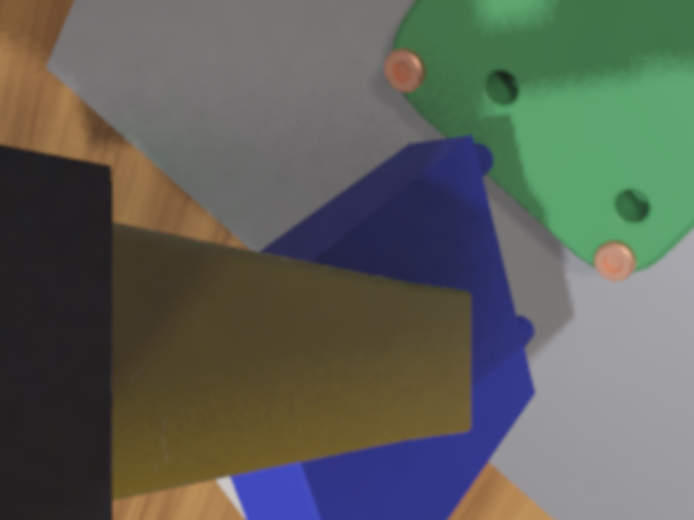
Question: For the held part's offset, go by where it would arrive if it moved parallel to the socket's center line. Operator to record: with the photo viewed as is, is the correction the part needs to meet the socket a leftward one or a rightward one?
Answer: Rightward

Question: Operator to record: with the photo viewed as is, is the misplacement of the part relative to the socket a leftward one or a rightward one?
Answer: Leftward

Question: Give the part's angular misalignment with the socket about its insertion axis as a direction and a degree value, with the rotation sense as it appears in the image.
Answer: clockwise 39 deg

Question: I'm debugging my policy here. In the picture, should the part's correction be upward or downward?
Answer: Upward

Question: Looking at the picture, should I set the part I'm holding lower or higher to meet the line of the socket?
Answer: higher

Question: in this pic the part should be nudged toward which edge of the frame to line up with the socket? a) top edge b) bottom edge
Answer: a
